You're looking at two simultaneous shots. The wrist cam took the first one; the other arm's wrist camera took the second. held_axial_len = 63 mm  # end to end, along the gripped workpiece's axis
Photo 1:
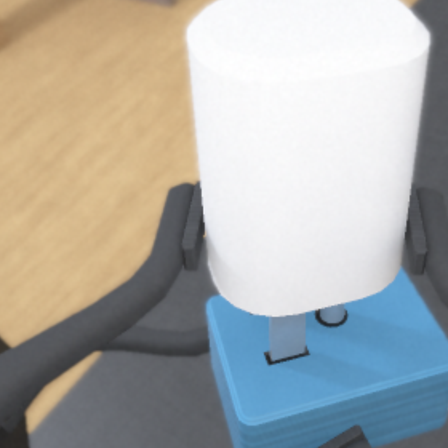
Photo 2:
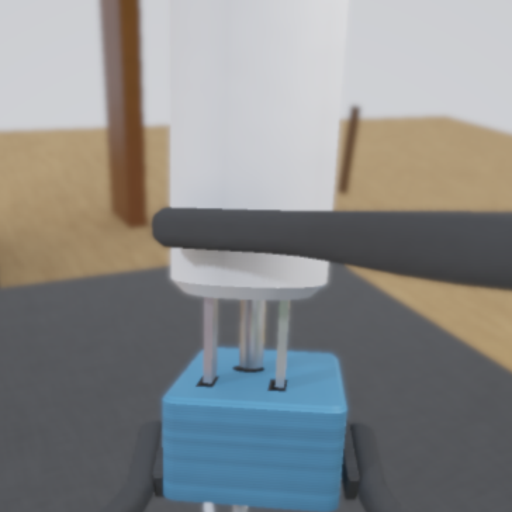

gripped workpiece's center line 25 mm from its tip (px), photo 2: (253, 236)
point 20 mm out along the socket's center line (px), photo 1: (303, 243)
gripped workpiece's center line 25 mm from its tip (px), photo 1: (304, 223)
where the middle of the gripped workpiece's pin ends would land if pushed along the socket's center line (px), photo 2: (247, 376)
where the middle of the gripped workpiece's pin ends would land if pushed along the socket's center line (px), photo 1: (303, 323)
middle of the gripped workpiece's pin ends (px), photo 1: (303, 322)
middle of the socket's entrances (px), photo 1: (302, 321)
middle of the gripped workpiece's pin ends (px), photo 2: (247, 375)
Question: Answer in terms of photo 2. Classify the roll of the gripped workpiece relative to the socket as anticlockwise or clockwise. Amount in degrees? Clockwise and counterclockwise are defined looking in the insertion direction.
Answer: 0 degrees
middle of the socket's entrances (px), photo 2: (245, 376)
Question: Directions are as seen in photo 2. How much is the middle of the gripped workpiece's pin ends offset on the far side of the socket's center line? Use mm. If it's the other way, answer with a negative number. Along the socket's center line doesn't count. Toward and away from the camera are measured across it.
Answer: -0.1
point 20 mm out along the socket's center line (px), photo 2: (249, 266)
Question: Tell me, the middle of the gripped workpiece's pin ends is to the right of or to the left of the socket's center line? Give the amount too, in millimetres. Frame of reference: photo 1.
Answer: 0.1 mm right
